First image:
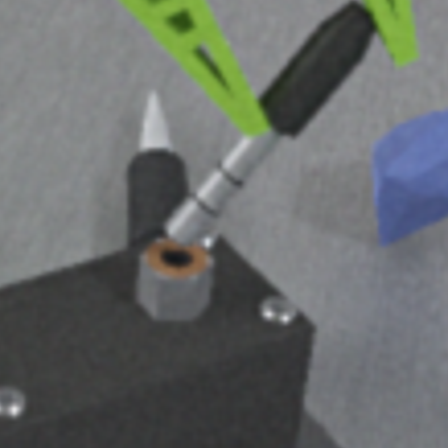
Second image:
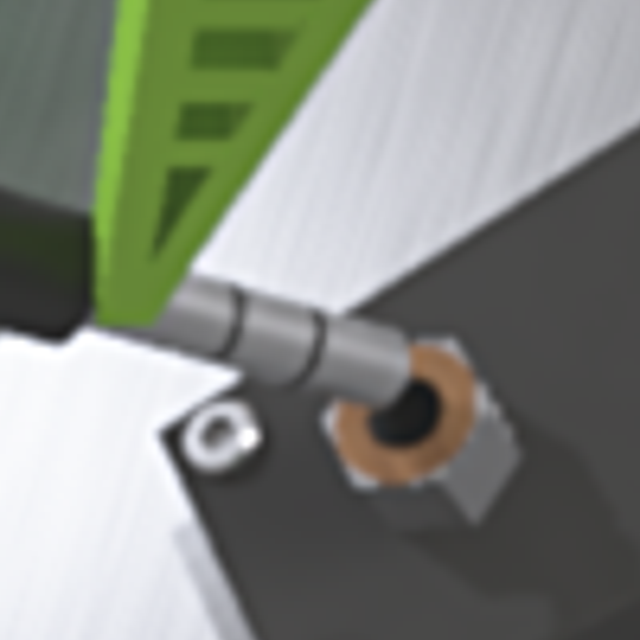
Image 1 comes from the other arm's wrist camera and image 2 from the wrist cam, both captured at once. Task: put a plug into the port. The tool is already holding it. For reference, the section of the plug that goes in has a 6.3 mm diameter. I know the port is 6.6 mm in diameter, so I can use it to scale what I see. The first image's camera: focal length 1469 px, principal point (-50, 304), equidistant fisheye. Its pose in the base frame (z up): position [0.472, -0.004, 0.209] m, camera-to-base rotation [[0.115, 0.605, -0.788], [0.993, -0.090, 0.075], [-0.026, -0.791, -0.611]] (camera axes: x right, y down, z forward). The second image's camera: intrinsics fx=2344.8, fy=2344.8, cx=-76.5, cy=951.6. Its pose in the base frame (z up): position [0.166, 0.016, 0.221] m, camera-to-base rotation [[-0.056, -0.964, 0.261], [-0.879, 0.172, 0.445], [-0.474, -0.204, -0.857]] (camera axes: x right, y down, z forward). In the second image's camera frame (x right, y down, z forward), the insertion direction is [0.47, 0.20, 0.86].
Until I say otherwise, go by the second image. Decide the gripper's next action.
Swing the plug's tail end 34° right, pivoting on its lower end. Shift the plug 0.6 mm left and 1.0 mm toward the bottom of the picture. Then guide it straight in.
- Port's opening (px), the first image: (176, 258)
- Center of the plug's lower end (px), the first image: (176, 238)
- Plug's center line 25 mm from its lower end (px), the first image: (259, 140)
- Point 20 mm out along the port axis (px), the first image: (183, 168)
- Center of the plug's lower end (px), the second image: (392, 373)
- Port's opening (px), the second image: (405, 413)
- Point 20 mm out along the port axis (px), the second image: (325, 305)
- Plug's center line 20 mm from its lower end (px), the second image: (183, 313)
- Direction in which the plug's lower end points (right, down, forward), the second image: [0.88, 0.11, 0.46]
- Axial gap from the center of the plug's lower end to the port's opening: 5.3 mm
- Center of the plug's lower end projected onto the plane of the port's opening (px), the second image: (411, 400)
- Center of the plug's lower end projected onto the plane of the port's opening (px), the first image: (174, 261)
